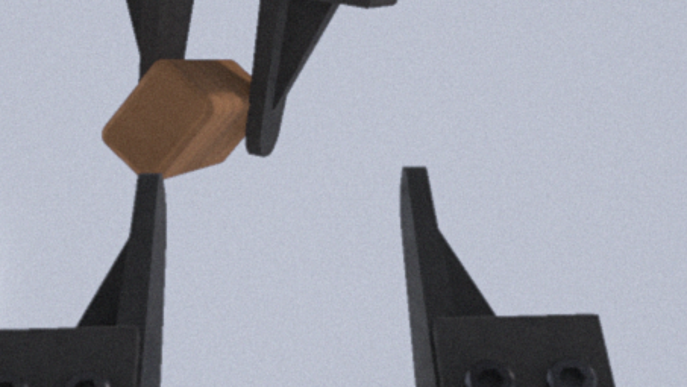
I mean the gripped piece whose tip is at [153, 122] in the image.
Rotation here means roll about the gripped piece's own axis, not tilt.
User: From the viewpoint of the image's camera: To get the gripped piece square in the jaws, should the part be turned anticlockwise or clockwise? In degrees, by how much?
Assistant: Anticlockwise, 31.2 degrees
